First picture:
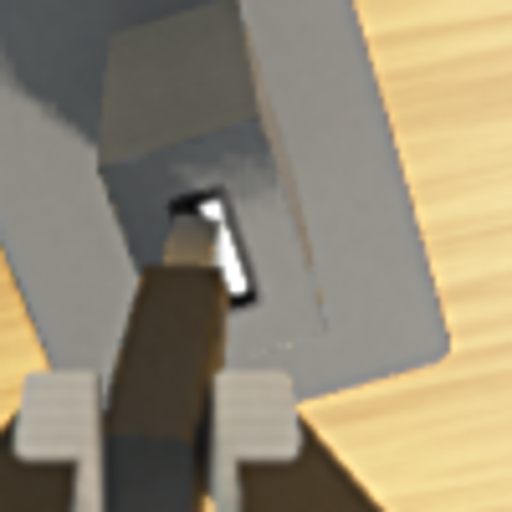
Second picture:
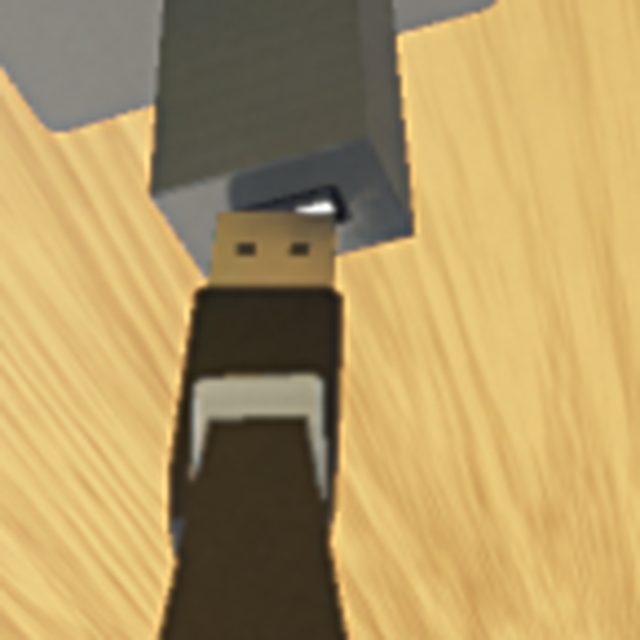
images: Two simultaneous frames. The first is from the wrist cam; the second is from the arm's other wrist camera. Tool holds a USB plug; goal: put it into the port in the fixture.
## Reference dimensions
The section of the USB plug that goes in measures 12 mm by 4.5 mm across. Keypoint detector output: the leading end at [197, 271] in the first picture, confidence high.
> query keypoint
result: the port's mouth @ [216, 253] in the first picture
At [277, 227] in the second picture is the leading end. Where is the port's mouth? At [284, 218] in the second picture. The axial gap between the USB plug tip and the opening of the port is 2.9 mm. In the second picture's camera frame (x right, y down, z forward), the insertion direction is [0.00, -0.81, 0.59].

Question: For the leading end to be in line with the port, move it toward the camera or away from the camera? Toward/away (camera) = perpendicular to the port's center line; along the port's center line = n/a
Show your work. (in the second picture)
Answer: The second picture: leading end at [277, 227], port at [284, 218]
The first picture: leading end at [197, 271], port at [216, 253]
Let g be the gap along the axis, d the offset away from the second picture's camera, and s the offset to the right in the second picture
s ≈ -0.7 mm
In the second picture it looks 0.9 mm out along the axis: 0.74 g + 0.67 d = 0.9
In the first picture it looks -1.9 mm across the axis (right is positive): 0.99 d + 0.13 s = -1.9
Solving: g = 2.9 mm, d = -1.8 mm
Answer: Away

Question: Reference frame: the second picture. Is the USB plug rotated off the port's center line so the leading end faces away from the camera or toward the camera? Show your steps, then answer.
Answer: If it were straight, the USB plug would be seen about 48° from end-on
It's seen about 42° from end-on
Its tail end leans 48 - 42 = 6° toward the camera, so its leading end points away from the camera
Answer: Away

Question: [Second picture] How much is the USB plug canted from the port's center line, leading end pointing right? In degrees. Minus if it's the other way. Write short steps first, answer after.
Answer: Leading end at [277, 227]
10 mm back along its center line: [271, 296]
If it were straight, that would be at [278, 304]
The difference has a component of 6.9 px left
At about 10.35 px/mm, that's 6.9 / 10.35 = 0.7 mm
Its tail end leans asin(0.7 / 10) = 4° that way, so its leading end points right
Answer: 4

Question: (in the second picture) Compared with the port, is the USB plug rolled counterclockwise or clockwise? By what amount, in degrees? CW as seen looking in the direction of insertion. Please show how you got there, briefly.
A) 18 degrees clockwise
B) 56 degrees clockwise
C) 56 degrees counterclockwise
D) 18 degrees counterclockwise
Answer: Across its leading end, its midline runs from [218, 227] to [336, 228]
Matched to the port, that would run from [223, 241] to [333, 214]
So it's rolled about 18° clockwise
Answer: A

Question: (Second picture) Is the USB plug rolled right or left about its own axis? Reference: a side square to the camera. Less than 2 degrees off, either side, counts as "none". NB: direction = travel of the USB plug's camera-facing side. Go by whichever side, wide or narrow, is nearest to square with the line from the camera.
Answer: Left

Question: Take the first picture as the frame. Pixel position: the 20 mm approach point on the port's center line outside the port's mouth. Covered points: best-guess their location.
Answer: [223, 344]

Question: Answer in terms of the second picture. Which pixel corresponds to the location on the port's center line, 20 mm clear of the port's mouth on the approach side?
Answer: [286, 375]

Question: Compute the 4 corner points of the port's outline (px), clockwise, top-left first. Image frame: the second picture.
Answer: [221, 218], [332, 189], [347, 218], [238, 246]

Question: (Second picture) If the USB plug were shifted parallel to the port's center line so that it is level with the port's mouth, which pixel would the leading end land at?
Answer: [277, 206]

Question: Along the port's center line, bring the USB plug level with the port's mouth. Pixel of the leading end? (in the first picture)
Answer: [197, 259]
